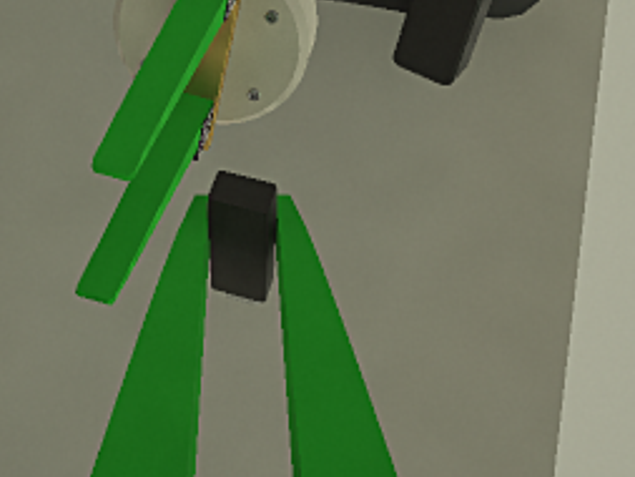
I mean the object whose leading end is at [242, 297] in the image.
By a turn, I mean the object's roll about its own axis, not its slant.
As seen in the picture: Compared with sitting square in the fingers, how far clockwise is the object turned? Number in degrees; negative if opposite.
17

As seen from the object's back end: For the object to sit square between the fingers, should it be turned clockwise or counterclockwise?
counterclockwise
